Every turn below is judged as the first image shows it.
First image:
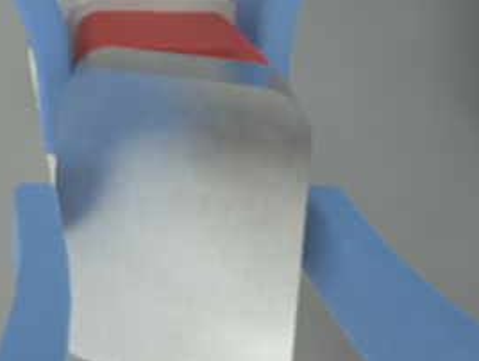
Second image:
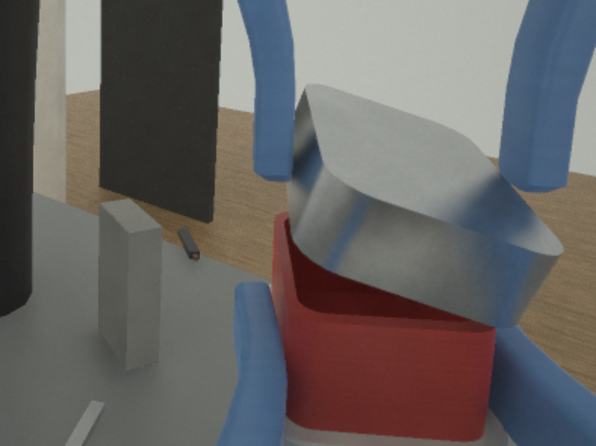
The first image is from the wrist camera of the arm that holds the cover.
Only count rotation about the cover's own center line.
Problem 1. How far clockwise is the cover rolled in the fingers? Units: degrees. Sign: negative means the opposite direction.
1
